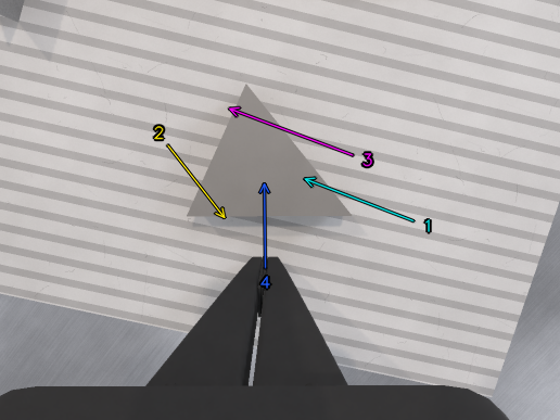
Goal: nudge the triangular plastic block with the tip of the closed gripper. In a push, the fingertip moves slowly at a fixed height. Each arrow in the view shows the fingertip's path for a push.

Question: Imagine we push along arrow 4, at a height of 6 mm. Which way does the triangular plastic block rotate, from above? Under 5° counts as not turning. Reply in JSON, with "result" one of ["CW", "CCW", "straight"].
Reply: {"result": "straight"}
